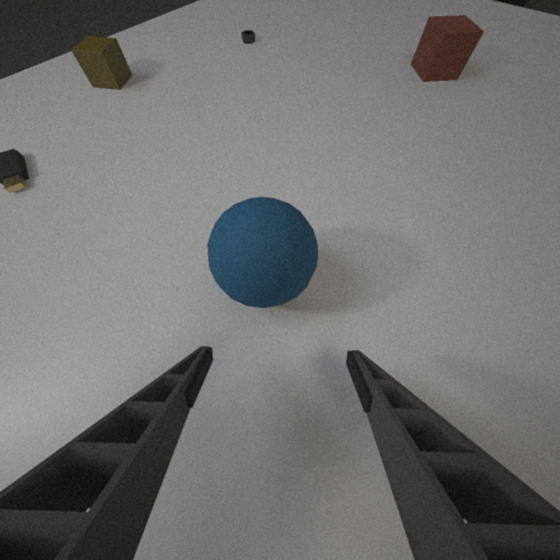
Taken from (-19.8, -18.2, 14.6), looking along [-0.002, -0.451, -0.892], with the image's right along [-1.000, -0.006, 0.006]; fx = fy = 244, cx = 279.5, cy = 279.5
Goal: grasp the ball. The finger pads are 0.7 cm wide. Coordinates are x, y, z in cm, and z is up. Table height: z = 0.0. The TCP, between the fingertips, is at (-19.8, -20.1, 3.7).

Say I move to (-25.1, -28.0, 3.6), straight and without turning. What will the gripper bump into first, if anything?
The ball

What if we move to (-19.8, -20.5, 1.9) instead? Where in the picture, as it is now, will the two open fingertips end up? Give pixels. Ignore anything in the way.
(222, 351) and (336, 354)

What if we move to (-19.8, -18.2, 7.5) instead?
(168, 404) and (391, 410)

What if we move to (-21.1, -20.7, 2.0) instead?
(248, 348) and (363, 351)

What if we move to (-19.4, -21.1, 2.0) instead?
(214, 340) and (327, 343)

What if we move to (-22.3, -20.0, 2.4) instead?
(270, 360) and (392, 363)

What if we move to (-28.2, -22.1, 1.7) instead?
(381, 324) and (488, 327)
